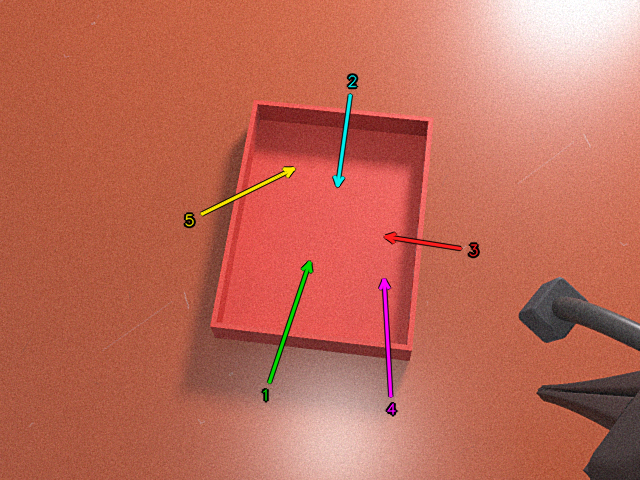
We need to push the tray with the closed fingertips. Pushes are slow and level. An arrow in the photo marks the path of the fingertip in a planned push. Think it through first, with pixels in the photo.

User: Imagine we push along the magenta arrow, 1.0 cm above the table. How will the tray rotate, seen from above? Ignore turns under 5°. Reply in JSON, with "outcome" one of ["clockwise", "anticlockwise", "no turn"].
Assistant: Center of mass: [328, 227]
Path: [390, 396] to [384, 280]
Looking along the push, its line passes 4.4 cm right of the center of mass.
Pushing on the right turns it counterclockwise.
Answer: {"outcome": "anticlockwise"}
